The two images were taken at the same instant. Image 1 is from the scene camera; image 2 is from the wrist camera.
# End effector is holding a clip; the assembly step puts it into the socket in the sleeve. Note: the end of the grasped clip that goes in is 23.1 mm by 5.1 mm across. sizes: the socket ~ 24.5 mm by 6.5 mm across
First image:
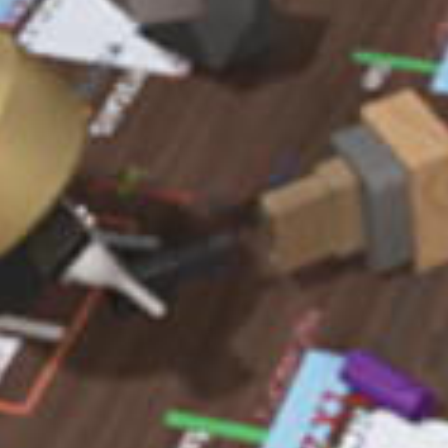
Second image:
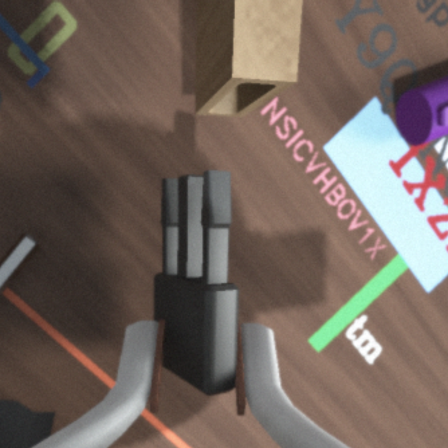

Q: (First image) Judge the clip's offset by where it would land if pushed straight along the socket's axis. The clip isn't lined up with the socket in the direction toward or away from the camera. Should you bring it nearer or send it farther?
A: Nearer
